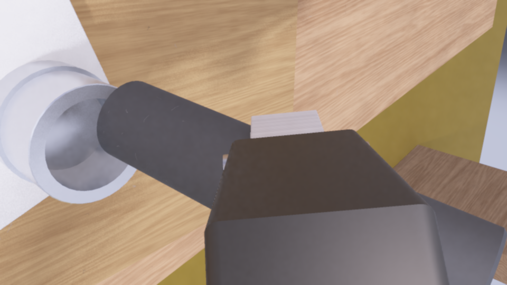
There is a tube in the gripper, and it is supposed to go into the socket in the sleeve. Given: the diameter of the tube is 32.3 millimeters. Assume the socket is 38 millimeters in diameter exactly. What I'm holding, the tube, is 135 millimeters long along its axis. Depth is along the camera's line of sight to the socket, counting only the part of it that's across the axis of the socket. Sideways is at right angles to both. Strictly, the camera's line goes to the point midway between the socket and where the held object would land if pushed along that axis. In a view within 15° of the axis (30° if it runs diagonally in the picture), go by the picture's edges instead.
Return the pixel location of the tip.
(130, 119)
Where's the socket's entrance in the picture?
(94, 145)
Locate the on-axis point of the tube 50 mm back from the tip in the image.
(228, 165)
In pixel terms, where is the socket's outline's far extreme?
(129, 162)
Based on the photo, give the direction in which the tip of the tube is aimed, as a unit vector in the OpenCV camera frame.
[-0.82, -0.35, 0.46]
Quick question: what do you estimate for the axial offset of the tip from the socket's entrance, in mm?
3.4 mm
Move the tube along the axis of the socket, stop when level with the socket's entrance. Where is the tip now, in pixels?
(125, 117)
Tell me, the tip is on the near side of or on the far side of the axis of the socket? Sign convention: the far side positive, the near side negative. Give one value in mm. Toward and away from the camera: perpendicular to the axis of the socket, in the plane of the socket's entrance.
6.2
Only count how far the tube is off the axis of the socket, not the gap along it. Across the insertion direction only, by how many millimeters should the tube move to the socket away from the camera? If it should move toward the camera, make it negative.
-6.2 mm
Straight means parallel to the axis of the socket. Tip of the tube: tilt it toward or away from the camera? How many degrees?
Away, 12°
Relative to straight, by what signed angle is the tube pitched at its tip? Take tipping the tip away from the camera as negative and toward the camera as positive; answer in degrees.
+12°
